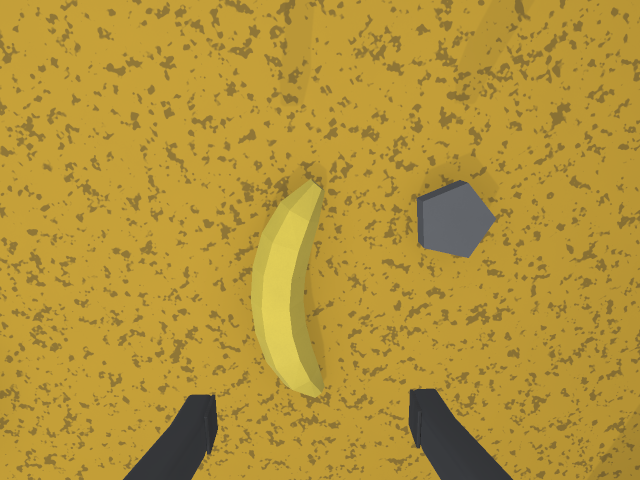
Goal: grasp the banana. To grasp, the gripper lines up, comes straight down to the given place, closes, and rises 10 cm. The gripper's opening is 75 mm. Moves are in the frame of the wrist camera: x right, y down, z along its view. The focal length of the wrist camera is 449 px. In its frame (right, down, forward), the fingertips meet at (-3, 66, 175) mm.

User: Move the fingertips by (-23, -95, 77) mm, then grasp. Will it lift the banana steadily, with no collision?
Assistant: No.

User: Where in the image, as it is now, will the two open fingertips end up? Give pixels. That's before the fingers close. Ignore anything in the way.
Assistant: (206, 189) and (340, 187)

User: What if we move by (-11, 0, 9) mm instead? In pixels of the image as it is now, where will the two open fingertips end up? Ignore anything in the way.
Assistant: (194, 402) and (377, 398)

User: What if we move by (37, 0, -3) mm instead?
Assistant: (311, 414) and (505, 409)

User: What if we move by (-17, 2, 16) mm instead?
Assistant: (185, 402) and (361, 397)

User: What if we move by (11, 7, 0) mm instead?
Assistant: (245, 428) and (437, 423)

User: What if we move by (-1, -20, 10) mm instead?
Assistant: (220, 354) and (402, 350)

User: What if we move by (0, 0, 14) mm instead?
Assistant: (224, 398) and (402, 394)

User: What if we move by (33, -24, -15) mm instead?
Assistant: (299, 359) and (508, 354)
